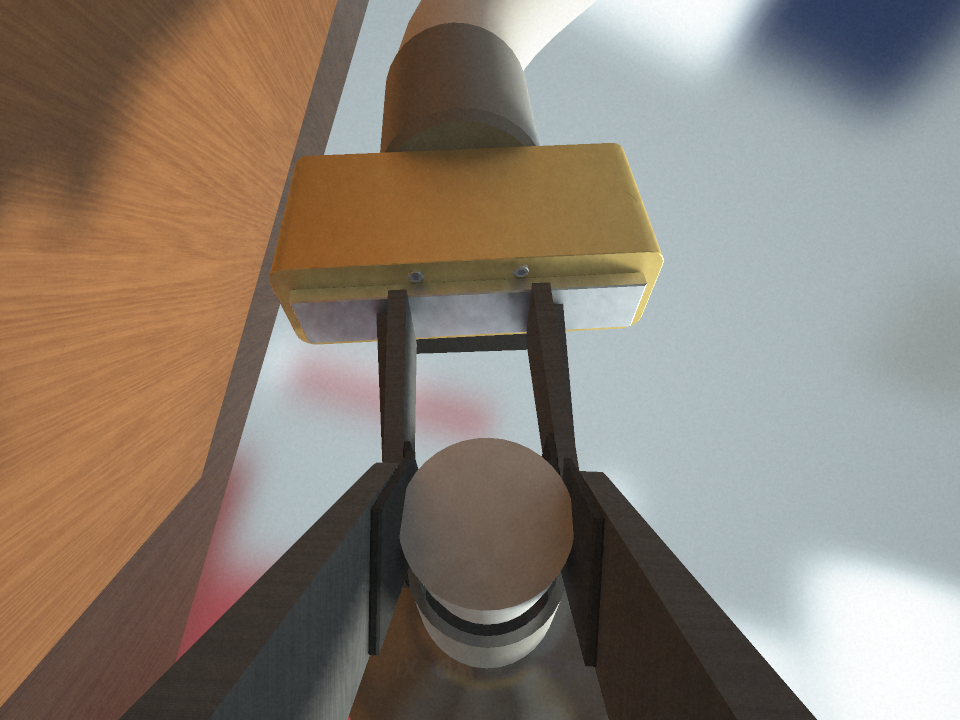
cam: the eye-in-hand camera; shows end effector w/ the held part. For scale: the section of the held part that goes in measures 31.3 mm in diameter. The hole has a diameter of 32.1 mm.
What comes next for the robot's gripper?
It's lined up and straight, so slide it straight in.
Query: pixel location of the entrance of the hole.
[487, 557]
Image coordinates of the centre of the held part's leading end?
[487, 554]
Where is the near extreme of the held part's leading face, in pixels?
[486, 624]
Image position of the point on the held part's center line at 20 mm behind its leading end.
[486, 521]
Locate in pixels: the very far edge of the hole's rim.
[488, 491]
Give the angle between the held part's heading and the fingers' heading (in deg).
43°
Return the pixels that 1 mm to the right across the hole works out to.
4.4
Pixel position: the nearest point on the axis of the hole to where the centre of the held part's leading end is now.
[487, 554]
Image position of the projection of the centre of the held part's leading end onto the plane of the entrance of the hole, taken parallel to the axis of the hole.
[487, 557]
